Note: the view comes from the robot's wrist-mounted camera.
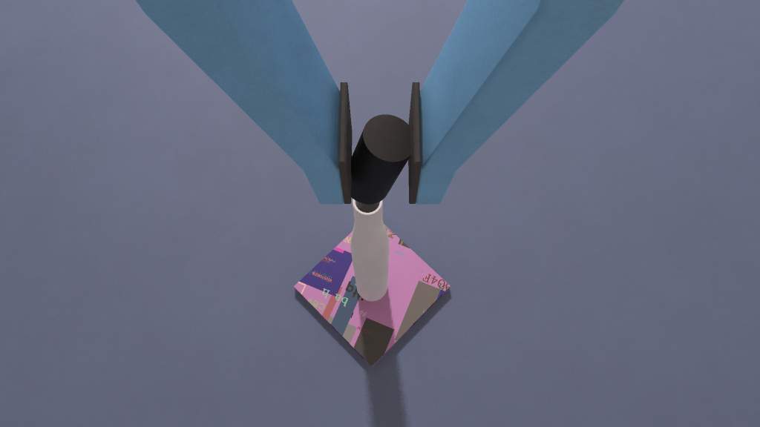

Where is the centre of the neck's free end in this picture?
(367, 201)
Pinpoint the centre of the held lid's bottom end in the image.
(366, 183)
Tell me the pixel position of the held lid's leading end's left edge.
(343, 181)
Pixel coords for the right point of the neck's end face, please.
(382, 200)
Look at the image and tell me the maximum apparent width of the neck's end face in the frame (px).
30 px
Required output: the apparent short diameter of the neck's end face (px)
28 px
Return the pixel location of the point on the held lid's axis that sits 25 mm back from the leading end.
(387, 142)
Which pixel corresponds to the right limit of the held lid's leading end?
(389, 184)
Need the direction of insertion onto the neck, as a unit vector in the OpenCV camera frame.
[0.00, 0.35, 0.94]
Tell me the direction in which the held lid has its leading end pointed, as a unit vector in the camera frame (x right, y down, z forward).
[-0.25, 0.40, 0.88]
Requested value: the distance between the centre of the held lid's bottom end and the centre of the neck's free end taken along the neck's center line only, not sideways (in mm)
17.0 mm
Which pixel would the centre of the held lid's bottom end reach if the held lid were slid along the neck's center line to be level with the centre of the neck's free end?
(367, 203)
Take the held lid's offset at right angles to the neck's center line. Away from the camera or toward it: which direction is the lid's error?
Toward the camera.
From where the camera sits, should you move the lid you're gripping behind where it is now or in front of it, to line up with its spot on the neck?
Behind
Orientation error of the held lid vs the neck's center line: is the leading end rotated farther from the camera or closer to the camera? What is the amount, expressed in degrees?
closer, 3°
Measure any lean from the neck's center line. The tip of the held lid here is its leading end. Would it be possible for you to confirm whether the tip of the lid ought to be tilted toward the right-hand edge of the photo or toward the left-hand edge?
It ought to be tilted toward the right-hand edge.
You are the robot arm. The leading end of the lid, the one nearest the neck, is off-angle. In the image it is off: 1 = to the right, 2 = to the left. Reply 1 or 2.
2
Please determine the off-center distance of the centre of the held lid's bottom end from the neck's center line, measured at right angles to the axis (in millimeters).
0.7 mm
